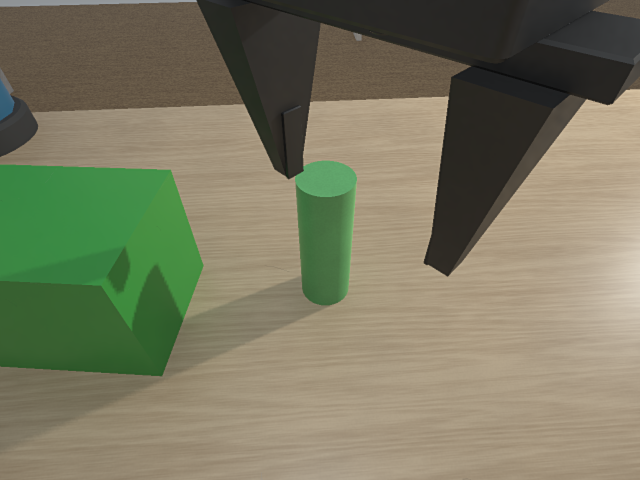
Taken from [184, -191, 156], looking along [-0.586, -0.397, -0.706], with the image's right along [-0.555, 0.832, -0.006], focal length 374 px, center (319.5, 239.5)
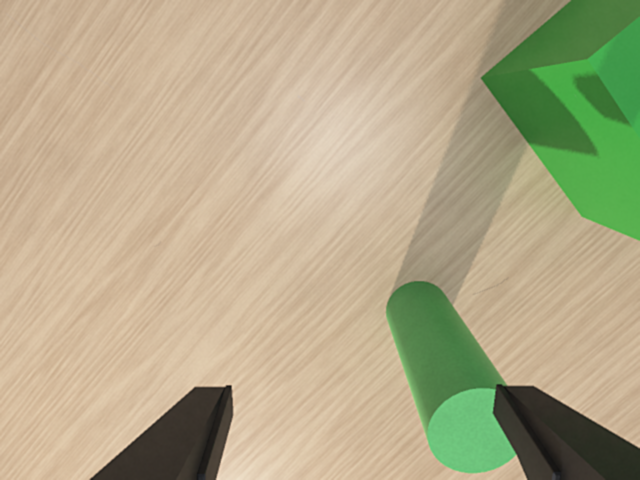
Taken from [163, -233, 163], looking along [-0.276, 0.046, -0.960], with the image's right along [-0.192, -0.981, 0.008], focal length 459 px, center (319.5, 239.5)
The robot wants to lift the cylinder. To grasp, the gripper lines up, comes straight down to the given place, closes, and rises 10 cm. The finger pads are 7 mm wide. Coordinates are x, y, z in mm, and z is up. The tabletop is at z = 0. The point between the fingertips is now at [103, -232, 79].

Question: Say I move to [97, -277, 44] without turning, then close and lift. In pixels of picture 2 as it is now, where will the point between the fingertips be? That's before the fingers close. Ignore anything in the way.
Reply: [511, 314]

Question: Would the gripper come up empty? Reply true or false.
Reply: true
